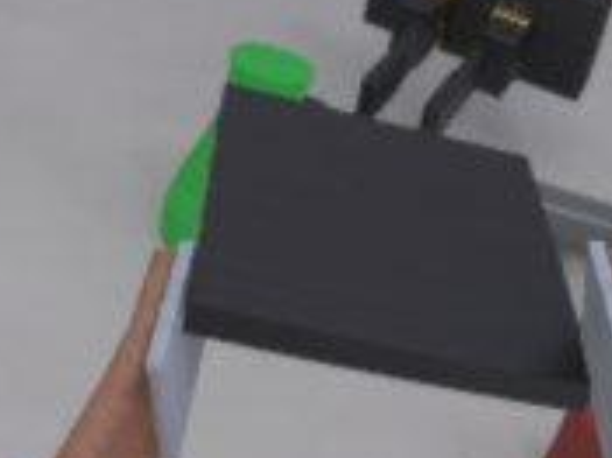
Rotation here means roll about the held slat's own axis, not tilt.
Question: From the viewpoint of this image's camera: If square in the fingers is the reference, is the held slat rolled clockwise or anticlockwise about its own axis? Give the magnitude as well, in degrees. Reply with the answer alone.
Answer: clockwise, 17 deg
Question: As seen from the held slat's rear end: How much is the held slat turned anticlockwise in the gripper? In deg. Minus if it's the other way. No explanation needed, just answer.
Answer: -17
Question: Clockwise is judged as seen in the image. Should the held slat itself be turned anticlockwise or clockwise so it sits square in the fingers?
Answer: anticlockwise
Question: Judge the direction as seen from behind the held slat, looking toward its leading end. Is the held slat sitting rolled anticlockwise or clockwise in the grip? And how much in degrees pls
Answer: clockwise, 17 deg
